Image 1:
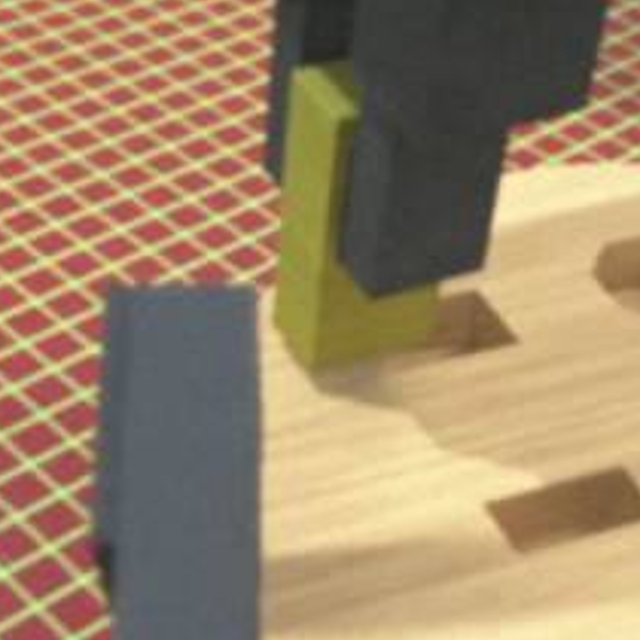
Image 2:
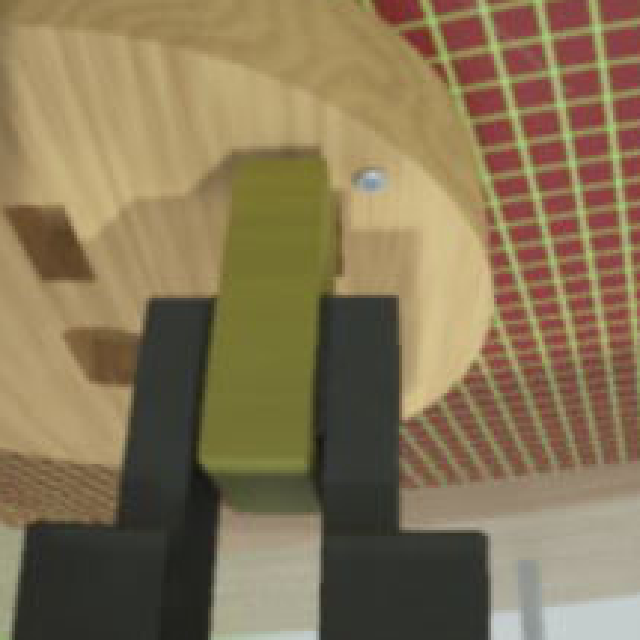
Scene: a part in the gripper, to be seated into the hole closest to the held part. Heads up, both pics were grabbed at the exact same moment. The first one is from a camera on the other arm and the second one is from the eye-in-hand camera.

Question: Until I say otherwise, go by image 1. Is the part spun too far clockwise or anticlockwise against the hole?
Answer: anticlockwise

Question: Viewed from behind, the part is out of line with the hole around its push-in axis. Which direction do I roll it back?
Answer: Clockwise

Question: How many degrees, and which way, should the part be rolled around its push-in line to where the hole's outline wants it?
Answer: 3.9° clockwise.

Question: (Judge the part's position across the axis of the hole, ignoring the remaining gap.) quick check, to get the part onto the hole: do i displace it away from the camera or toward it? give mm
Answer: away from the camera, 7.9 mm

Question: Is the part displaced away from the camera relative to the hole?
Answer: No

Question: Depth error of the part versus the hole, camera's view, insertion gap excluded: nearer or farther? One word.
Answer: nearer

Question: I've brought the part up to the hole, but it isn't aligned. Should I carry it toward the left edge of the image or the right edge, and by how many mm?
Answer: The right edge, 13.4 mm

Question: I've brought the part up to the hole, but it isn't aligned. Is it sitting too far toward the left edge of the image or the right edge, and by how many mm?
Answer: The left edge, 13.4 mm

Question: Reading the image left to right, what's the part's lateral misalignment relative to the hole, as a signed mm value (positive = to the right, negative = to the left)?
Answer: -13.4 mm
